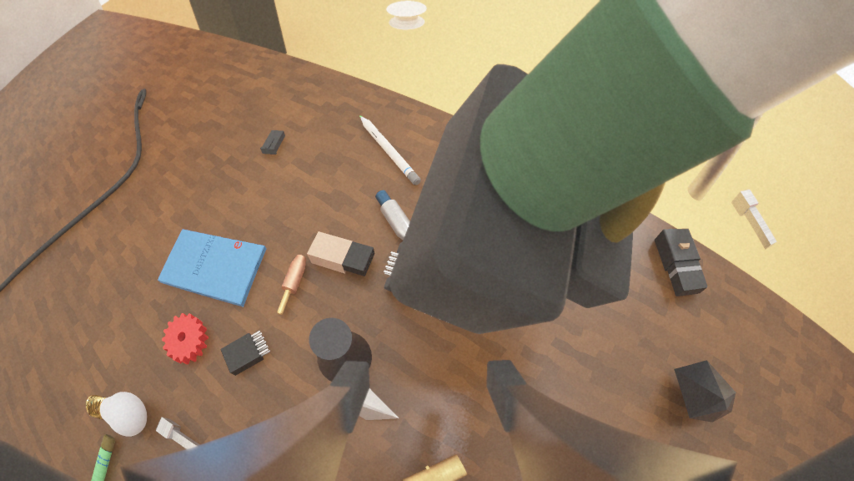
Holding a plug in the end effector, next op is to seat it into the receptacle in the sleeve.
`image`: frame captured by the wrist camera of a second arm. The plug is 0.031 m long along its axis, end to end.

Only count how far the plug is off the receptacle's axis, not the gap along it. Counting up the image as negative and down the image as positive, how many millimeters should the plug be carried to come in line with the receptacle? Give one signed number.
+2.9 mm
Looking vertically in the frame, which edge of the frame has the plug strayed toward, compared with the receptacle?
The top edge
